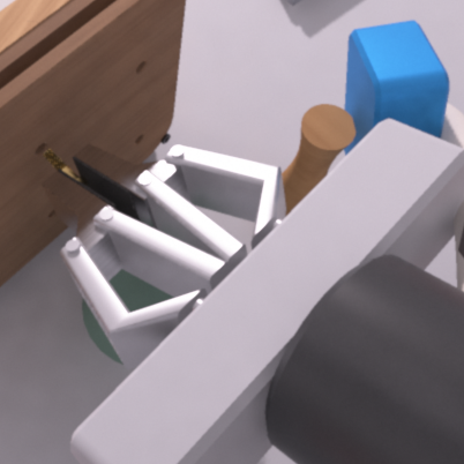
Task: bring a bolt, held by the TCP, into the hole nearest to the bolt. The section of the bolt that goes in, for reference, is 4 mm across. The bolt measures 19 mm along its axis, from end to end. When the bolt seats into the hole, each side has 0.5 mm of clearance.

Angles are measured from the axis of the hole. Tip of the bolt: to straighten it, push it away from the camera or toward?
Away
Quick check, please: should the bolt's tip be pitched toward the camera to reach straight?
No
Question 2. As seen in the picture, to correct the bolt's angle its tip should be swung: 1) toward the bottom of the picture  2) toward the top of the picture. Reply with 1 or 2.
1
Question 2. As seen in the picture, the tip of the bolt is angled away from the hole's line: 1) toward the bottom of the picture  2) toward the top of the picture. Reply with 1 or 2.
2
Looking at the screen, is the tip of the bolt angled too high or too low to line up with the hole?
Too high
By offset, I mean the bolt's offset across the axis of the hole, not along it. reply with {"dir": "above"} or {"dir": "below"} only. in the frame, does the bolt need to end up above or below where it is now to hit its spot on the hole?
{"dir": "below"}
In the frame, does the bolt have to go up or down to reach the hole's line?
It has to go down in the frame.
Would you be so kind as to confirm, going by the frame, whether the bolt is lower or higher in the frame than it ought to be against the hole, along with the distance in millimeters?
Higher, 0.6 mm
